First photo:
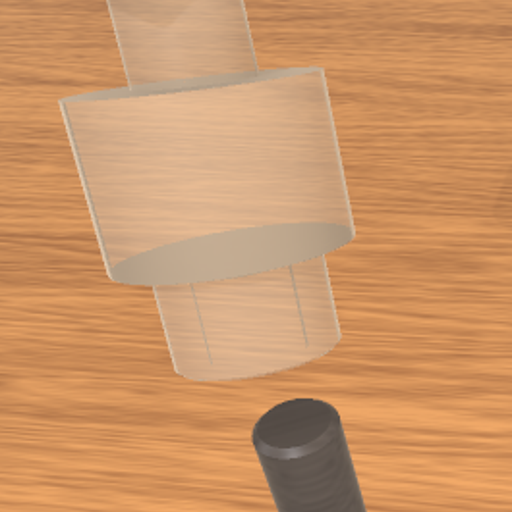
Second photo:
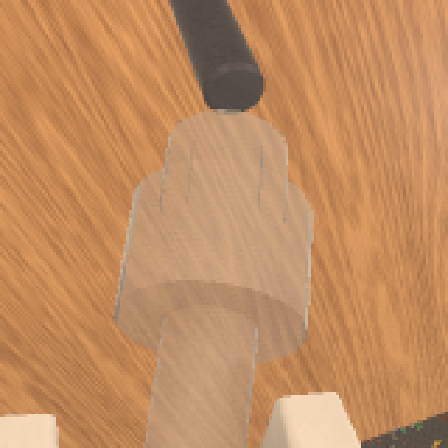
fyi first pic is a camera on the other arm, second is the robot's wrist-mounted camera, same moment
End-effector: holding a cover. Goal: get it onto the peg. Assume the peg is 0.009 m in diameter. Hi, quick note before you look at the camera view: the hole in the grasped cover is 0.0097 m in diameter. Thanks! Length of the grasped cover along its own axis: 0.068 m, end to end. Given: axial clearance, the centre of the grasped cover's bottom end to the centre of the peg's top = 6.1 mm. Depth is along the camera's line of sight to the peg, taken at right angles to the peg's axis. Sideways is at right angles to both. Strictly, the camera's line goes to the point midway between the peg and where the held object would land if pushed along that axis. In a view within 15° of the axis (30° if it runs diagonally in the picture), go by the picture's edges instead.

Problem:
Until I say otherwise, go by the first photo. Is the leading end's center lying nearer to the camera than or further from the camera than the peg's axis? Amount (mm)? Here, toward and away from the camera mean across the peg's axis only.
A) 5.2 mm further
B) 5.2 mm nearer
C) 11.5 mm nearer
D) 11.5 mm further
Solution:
A
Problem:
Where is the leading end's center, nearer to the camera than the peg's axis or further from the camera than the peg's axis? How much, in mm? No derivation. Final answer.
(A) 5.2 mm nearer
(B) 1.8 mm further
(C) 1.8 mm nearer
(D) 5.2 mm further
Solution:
D
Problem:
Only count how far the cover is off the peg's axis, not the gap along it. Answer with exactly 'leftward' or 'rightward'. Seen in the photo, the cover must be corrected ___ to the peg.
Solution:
rightward
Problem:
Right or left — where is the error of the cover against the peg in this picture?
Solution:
Left
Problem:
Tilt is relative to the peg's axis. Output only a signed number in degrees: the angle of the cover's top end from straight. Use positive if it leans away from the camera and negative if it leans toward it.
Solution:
20
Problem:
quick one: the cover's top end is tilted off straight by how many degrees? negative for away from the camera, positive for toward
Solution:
-20°
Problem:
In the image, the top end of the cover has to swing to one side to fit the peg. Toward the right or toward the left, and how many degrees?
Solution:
Toward the left, 5°
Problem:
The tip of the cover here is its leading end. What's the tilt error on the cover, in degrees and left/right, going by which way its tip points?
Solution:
5° left
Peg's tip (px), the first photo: (294, 422)
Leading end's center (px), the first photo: (259, 352)
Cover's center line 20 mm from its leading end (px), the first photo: (214, 159)
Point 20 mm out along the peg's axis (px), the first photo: (243, 265)
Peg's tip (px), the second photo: (235, 92)
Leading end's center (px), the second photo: (228, 147)
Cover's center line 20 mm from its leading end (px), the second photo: (215, 274)
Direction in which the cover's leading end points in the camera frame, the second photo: [0.18, -0.90, 0.39]
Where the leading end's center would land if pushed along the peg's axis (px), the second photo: (219, 121)
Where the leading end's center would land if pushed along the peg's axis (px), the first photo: (274, 395)
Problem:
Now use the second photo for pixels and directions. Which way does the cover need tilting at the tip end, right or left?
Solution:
Left
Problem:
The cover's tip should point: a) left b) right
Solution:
a
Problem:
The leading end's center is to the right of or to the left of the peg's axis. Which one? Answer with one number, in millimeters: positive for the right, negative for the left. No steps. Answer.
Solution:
-3.6
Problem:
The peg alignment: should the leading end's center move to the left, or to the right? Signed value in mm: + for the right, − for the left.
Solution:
+3.6
